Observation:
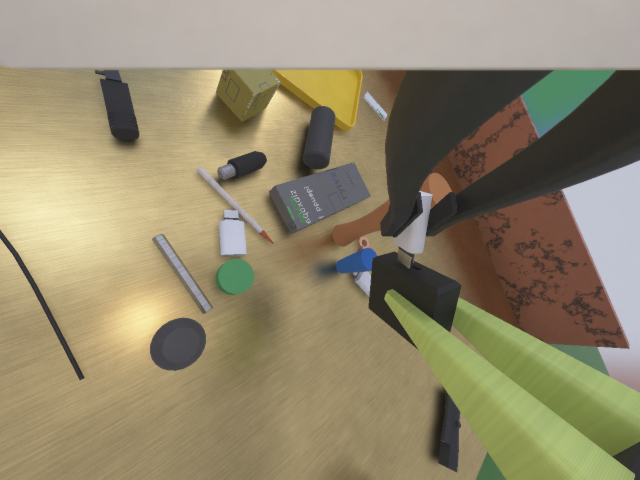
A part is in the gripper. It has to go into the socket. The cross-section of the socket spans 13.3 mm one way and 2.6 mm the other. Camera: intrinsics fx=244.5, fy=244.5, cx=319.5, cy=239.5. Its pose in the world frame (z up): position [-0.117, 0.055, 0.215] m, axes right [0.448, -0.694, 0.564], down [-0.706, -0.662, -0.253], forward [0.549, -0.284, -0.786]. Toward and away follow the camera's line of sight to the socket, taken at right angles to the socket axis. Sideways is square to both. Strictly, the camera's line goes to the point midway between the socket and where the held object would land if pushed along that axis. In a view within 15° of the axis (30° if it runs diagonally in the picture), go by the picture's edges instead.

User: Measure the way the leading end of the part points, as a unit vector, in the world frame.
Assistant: [-0.46, -0.72, -0.52]

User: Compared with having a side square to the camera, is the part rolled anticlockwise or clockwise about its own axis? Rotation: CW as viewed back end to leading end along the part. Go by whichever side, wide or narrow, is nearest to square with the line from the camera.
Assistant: Anticlockwise

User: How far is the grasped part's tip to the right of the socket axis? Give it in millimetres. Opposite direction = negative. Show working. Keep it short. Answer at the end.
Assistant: Leading end at (404, 263), socket at (410, 264)
Gap along the axis ≈ 1.8 mm
Pushed straight in, it lands at (404, 266)
Its miss has a component of 5.8 px to the left
Scale that way ≈ 1.84 px/mm
Offset = 5.8 / 1.84 = 3.2 mm
Final answer: -3.2

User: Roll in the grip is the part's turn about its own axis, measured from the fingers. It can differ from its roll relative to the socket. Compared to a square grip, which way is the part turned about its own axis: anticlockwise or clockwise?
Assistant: Anticlockwise

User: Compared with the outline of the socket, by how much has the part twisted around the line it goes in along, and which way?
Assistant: Clockwise, 15°.

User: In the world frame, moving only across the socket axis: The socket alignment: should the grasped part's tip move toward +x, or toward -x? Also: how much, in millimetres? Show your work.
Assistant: Move to the right ≈ 3.2 mm, along [0.13, -0.63, 0.76]
Move away from the viewer ≈ 4.0 mm, along [0.88, -0.28, -0.39]
x: 3.2 × 0.13 + 4.0 × 0.88 = 3.9 mm
Final answer: 3.9 mm +x

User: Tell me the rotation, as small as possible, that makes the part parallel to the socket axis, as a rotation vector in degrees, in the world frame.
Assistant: [0, 0, 0]

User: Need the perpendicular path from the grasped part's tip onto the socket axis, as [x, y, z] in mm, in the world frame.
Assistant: [4.0, -3.1, 0.8]

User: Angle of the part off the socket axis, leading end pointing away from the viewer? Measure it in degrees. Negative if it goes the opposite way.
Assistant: 0

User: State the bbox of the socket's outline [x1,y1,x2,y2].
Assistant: [399, 259, 421, 269]

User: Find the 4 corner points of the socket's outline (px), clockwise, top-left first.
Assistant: (399, 260), (403, 259), (421, 268), (418, 269)

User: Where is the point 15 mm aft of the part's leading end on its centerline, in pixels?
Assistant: (407, 239)

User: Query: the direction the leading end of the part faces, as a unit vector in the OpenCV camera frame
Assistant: [0.00, 0.93, 0.36]

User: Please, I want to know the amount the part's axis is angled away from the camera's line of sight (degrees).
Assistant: 65

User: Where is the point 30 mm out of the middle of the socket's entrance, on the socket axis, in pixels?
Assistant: (417, 214)

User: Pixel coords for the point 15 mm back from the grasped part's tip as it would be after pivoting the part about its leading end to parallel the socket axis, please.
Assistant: (407, 239)
